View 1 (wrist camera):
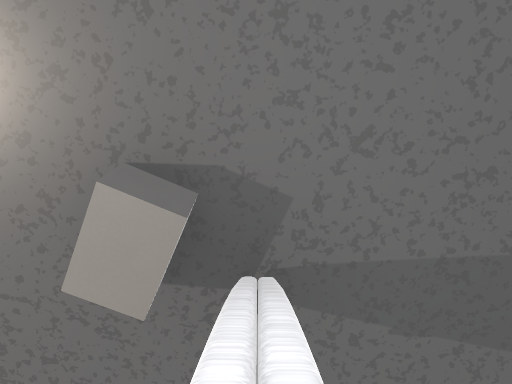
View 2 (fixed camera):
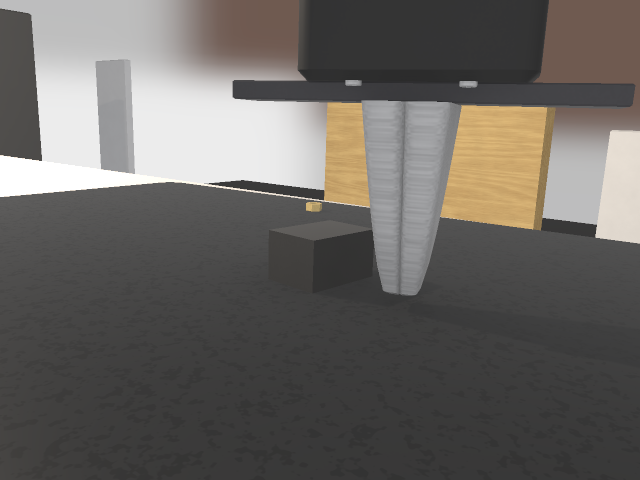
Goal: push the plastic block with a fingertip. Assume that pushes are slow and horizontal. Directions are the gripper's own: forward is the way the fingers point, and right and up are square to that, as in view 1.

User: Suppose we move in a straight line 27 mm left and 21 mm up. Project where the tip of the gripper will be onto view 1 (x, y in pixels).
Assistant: [167, 230]

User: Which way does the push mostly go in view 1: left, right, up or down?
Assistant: left

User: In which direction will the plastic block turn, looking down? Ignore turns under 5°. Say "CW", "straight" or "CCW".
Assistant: CCW
